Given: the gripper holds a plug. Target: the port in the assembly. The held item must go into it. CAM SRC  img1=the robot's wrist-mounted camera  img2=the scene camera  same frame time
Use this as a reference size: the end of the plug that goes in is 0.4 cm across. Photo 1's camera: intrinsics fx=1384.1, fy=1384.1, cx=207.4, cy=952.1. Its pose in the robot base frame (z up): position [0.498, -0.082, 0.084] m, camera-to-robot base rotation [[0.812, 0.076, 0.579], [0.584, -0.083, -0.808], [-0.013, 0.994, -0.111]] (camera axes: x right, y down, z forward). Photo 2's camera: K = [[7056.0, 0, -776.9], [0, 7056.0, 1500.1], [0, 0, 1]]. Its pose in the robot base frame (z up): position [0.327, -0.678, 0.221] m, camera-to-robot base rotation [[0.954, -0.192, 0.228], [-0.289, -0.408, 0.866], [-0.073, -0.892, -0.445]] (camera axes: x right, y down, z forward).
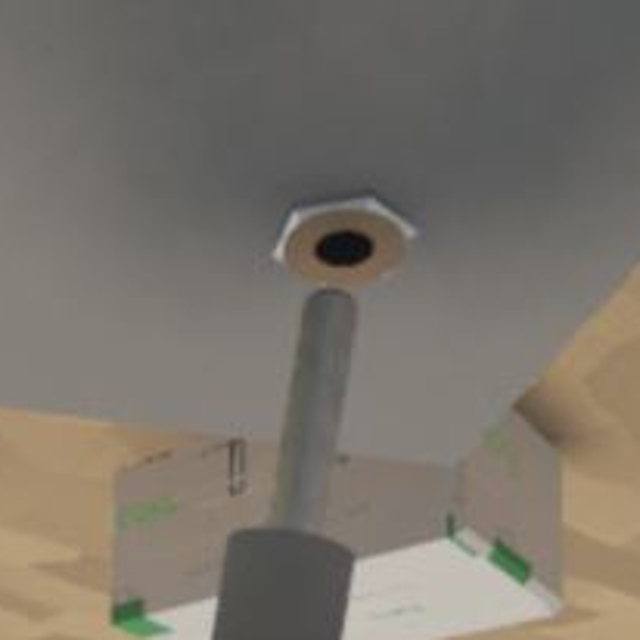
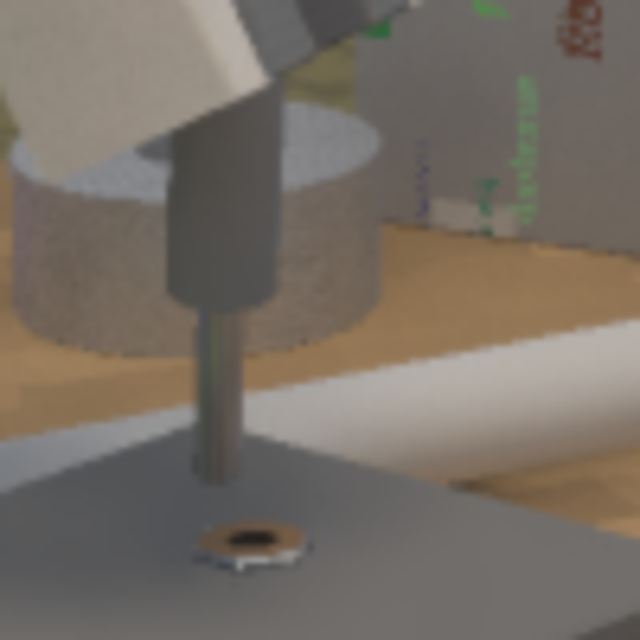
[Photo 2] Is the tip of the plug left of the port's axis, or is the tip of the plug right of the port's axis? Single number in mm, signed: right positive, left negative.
-2.9

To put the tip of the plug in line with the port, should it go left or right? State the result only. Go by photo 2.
Right

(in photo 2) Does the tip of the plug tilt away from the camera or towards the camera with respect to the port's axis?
Away

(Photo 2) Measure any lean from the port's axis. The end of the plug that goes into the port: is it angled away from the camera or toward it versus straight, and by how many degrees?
Away from the camera, 11°

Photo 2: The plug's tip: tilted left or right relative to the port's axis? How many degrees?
2 degrees left
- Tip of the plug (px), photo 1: (333, 297)
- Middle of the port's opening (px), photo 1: (344, 248)
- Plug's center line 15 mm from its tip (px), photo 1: (298, 507)
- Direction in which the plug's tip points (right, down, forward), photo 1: [0.16, -0.99, -0.02]
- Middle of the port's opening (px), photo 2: (252, 540)
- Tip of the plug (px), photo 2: (216, 476)
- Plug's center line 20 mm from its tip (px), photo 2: (222, 264)
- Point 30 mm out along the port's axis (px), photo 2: (249, 193)
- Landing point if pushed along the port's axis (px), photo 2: (217, 539)
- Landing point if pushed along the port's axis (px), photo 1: (333, 224)
